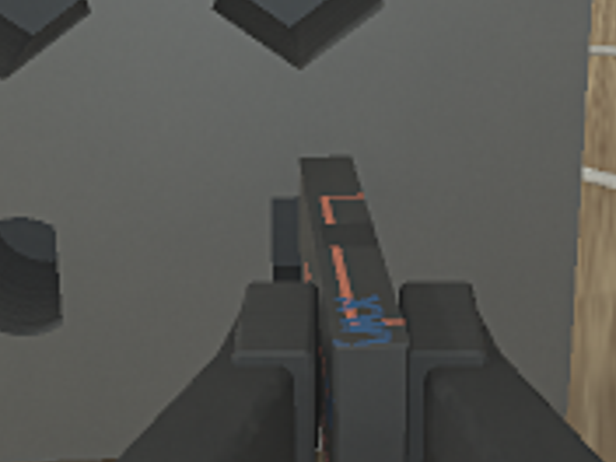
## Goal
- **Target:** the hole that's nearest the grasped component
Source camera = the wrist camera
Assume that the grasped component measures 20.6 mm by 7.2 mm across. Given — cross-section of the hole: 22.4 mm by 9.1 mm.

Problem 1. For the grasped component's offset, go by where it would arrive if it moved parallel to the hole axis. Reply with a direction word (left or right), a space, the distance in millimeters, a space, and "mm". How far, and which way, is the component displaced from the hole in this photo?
right 4 mm
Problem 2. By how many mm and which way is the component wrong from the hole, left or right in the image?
4 mm right
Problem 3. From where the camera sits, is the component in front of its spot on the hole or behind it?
in front
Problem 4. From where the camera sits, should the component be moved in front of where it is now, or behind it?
behind
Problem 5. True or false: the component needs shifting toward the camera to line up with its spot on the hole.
False
